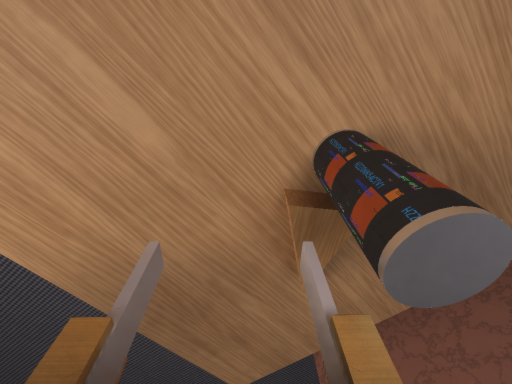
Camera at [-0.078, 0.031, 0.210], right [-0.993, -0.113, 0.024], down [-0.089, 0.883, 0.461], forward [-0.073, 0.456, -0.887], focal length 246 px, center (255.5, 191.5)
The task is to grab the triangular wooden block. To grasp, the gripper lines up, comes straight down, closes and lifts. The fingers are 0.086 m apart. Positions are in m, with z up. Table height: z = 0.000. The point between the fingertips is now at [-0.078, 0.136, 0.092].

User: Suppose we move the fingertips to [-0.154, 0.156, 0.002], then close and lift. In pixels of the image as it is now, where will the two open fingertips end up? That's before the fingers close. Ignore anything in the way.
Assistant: [269, 213] and [354, 213]

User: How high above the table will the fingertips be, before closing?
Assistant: 0.002 m

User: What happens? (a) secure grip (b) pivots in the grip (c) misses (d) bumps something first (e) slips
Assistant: a

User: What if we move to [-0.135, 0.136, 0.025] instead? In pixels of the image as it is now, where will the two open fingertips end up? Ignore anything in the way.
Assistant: [253, 206] and [351, 206]

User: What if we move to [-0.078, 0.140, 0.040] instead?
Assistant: [182, 213] and [288, 214]
